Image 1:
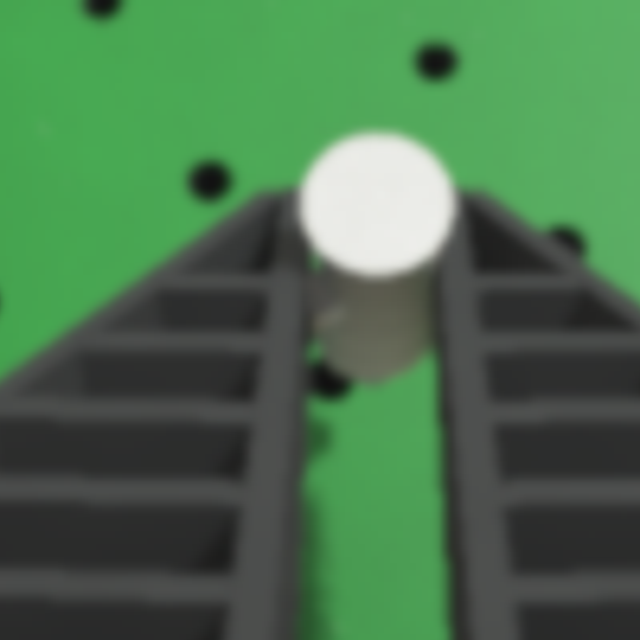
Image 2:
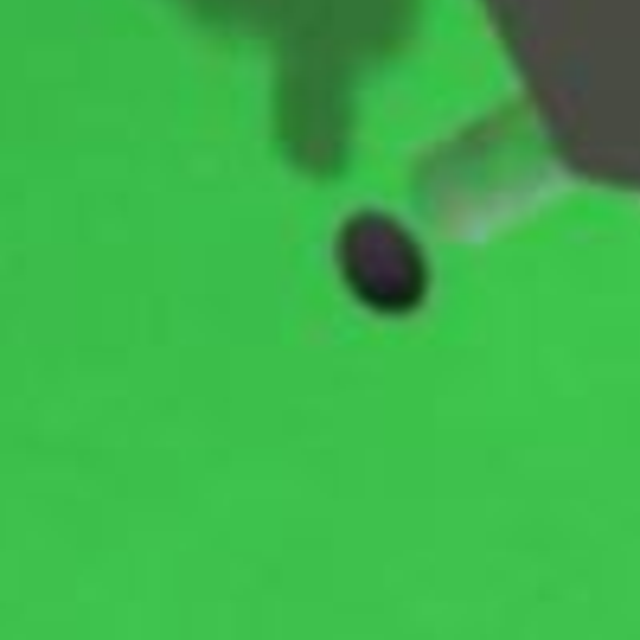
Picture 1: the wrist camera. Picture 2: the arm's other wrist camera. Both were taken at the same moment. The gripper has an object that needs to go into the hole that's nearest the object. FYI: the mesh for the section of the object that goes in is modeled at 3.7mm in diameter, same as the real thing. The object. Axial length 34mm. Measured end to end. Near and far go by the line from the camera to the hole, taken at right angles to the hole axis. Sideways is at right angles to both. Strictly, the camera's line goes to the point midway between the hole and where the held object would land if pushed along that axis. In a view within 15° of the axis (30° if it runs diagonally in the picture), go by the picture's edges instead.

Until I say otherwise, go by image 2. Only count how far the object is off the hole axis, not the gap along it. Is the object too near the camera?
Yes

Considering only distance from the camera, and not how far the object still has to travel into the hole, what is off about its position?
It is too close to the camera

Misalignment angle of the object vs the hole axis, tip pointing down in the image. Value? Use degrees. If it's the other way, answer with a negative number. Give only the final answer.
0

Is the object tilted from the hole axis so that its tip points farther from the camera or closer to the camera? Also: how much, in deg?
0°
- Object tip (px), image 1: (373, 365)
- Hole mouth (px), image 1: (330, 378)
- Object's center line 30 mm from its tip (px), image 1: (376, 229)
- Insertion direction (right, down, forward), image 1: [-0.01, 0.51, 0.86]
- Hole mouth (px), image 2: (383, 263)
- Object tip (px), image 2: (448, 197)
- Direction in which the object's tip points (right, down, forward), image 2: [-0.69, 0.37, 0.62]
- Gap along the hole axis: 8.7 mm
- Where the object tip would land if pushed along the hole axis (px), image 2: (307, 284)
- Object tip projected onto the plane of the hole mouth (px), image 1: (372, 396)
